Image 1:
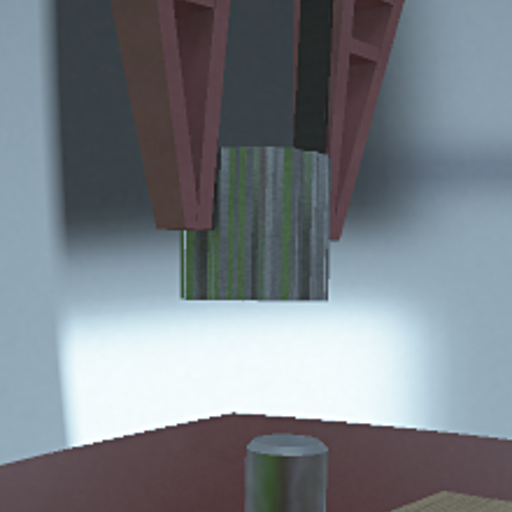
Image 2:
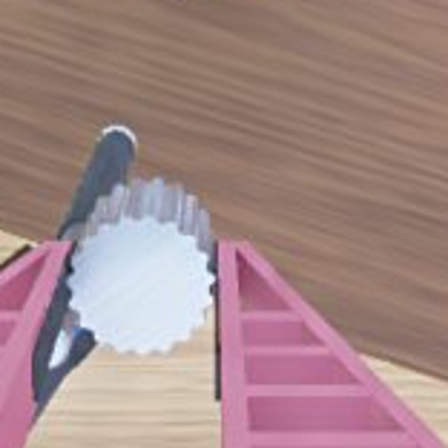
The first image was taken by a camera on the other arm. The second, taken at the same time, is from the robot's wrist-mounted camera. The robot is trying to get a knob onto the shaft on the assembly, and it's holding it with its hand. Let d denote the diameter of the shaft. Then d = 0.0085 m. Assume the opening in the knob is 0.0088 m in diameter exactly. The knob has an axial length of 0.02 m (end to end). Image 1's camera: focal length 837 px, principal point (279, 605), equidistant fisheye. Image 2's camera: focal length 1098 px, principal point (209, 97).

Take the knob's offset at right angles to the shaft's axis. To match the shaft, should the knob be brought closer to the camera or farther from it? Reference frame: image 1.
Closer
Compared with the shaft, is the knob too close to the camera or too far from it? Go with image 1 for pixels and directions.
Too far
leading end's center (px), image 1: (254, 299)
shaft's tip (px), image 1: (287, 440)
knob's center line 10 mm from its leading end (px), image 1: (255, 226)
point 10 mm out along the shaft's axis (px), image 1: (290, 344)
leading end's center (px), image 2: (149, 240)
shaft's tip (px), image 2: (44, 347)
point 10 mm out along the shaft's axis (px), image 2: (34, 373)
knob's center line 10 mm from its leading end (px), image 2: (145, 262)
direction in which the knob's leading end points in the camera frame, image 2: [0.01, -0.19, 0.98]
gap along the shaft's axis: 14 mm
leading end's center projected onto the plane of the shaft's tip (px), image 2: (153, 213)
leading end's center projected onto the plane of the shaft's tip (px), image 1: (252, 399)
